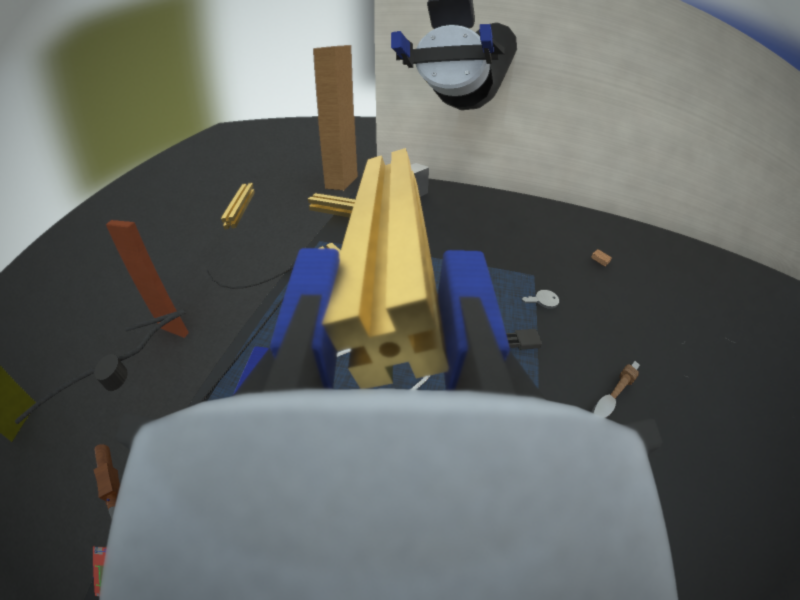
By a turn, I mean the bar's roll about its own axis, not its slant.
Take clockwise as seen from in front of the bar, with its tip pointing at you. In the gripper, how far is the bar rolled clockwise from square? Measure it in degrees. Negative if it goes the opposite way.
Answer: +19

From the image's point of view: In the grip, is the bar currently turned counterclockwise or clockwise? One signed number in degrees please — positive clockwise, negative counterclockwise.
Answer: -19

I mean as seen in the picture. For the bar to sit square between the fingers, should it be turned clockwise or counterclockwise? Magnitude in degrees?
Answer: Clockwise, 19°
